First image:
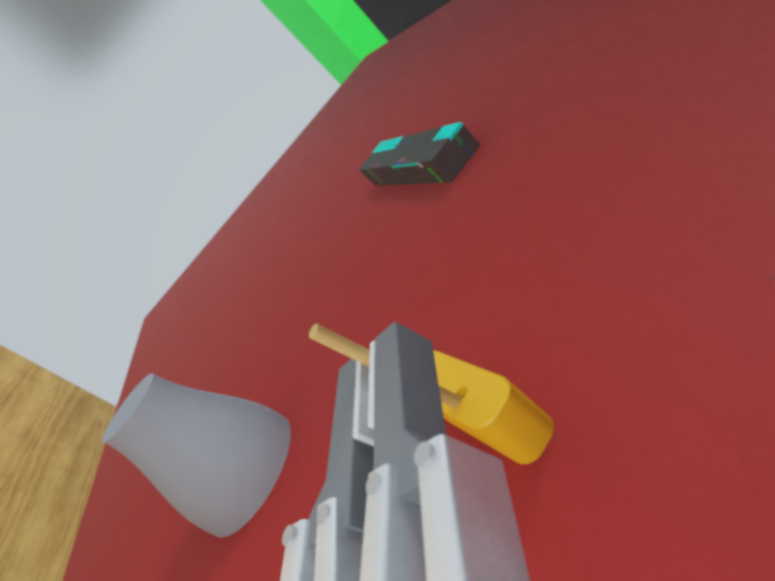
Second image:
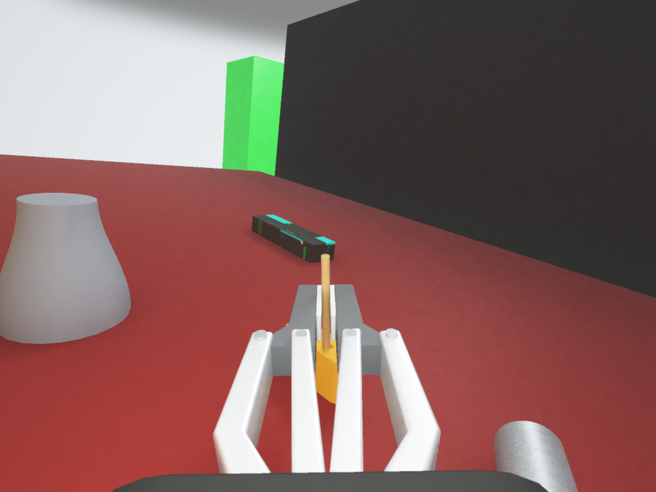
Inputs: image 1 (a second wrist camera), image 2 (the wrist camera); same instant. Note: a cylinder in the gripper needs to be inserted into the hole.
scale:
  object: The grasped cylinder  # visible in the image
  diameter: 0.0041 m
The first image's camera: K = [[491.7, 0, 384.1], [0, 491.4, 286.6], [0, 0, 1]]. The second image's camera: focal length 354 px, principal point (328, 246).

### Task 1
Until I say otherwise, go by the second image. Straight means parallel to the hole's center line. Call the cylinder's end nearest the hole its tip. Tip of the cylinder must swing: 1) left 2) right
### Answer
1
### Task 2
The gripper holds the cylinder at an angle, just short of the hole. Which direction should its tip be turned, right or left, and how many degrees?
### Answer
Left, 7 degrees
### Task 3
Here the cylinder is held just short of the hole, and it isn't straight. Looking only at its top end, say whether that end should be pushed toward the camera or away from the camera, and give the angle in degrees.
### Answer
Away from the camera, 6°
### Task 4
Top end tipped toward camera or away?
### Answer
toward
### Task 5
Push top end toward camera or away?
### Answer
away
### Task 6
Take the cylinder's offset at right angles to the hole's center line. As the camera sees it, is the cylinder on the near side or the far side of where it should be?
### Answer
the near side
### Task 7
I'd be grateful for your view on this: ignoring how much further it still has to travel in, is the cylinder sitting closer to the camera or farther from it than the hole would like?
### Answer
closer
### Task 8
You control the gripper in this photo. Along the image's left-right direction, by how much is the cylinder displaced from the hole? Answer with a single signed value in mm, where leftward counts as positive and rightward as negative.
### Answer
+1 mm
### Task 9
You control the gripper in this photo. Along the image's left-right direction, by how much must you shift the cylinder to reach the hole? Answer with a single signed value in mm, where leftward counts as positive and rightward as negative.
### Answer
-1 mm
